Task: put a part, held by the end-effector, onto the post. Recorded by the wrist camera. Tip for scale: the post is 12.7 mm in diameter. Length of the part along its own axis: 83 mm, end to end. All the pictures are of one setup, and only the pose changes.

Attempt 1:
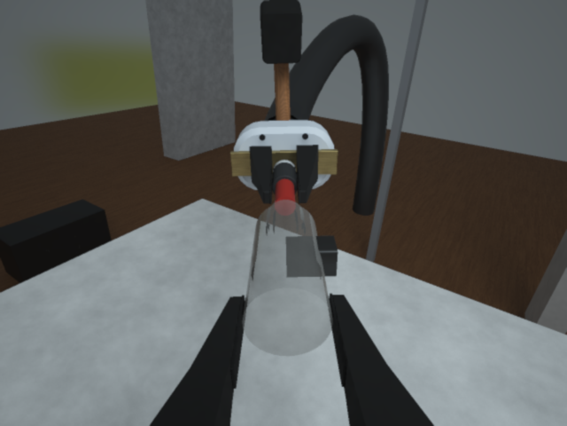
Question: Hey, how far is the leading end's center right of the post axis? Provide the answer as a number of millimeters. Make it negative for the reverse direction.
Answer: 0.0
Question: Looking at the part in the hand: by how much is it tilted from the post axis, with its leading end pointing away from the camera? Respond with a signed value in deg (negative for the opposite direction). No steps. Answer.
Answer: 0
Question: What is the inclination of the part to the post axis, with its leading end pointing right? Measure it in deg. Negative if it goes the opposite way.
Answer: 0
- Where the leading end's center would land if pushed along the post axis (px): [285, 206]

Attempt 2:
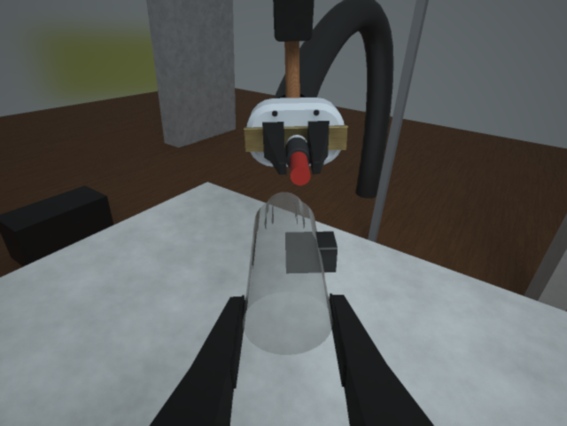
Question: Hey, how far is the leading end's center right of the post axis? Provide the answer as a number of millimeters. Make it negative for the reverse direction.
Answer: -10.9
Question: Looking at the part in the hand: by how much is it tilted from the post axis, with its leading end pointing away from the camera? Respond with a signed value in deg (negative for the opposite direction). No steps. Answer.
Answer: -2
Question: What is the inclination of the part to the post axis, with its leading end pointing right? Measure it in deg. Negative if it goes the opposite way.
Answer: 0
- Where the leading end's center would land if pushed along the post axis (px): [283, 185]

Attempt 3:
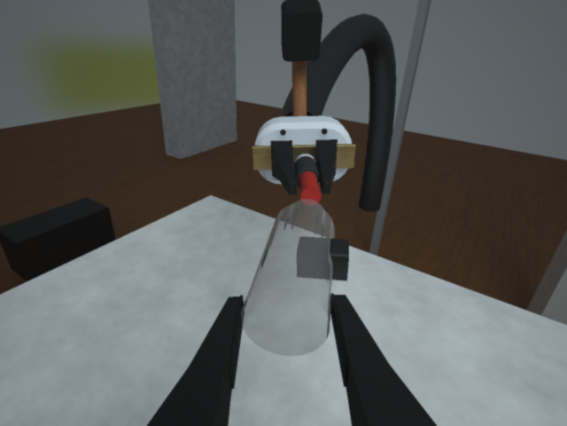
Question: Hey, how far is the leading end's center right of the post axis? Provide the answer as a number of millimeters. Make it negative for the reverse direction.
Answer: -4.3
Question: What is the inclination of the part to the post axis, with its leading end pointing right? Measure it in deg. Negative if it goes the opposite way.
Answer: 9
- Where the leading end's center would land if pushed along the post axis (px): [304, 196]

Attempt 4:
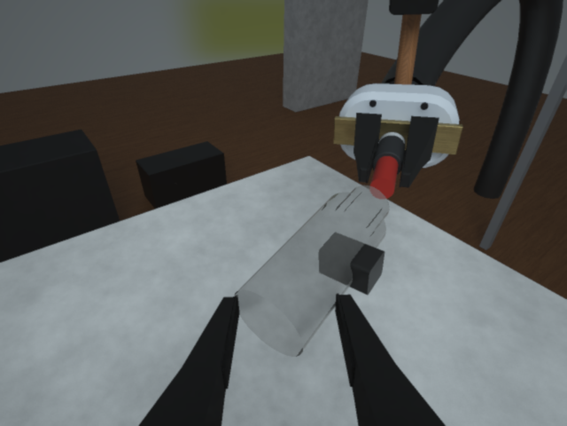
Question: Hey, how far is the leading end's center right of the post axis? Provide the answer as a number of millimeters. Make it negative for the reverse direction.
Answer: -4.4
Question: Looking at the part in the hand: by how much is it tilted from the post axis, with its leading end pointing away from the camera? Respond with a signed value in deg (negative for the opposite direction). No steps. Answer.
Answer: -8
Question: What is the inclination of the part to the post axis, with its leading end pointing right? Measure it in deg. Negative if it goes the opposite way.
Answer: 17
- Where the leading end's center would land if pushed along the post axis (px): [373, 189]

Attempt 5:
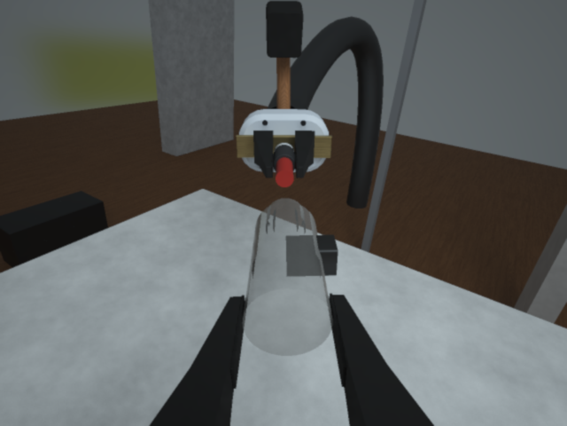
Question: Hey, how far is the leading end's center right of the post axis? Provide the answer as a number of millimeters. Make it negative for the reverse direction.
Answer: 0.0
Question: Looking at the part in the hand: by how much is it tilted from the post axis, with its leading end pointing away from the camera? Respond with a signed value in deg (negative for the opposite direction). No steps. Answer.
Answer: -1
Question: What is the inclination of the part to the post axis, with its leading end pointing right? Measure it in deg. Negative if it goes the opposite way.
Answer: 0
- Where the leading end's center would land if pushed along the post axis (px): [284, 181]

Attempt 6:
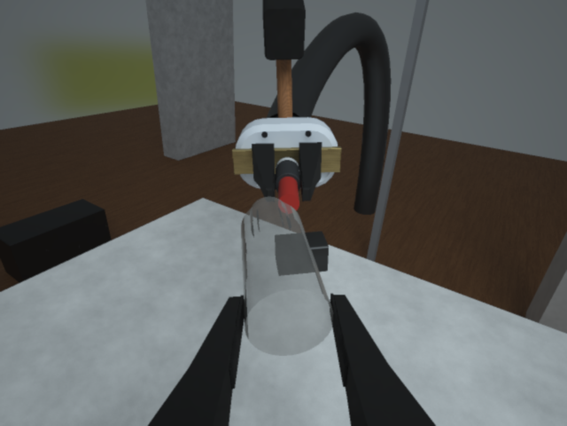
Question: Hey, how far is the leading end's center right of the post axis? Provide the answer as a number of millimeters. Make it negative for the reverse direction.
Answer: -11.5
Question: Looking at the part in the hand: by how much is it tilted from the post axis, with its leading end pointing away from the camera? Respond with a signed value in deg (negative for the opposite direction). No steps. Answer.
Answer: -2
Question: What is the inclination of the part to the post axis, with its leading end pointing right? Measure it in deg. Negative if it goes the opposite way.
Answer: -7
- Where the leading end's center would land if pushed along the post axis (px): [269, 205]

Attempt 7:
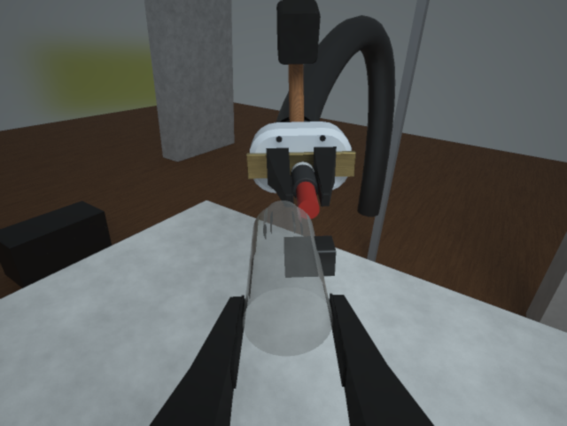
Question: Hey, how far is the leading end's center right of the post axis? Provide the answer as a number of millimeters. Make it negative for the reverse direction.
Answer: -15.6
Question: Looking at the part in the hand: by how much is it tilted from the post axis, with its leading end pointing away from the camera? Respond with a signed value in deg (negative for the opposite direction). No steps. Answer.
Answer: 0
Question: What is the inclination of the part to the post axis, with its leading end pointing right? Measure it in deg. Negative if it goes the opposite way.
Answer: -1
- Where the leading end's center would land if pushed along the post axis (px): [282, 210]

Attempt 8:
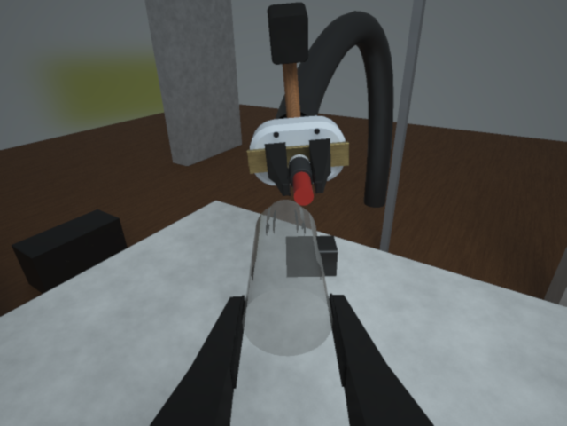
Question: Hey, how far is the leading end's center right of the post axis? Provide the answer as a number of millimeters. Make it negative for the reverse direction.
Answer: -12.0
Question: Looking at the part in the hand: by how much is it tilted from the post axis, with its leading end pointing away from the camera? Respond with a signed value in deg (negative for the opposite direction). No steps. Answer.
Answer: 0
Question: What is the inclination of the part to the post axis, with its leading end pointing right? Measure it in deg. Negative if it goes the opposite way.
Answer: 0
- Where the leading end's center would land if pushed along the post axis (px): [284, 195]
